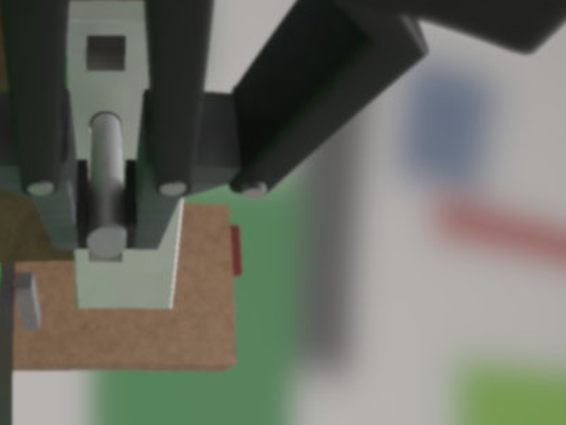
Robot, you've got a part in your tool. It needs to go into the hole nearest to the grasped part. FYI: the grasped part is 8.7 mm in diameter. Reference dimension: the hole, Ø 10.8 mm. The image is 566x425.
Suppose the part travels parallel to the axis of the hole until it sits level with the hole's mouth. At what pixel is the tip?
(105, 116)
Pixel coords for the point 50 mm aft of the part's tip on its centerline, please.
(106, 211)
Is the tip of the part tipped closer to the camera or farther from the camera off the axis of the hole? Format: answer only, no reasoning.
Closer
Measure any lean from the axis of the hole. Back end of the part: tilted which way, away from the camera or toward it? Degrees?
Away from the camera, 2.4°
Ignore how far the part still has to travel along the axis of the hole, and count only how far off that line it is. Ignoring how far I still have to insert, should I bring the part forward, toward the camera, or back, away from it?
I should bring it back.
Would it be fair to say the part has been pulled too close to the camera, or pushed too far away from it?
pulled
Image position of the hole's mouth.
(105, 125)
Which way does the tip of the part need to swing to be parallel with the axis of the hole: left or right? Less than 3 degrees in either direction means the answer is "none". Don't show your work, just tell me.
none
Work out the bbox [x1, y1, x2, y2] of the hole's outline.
[88, 111, 121, 140]
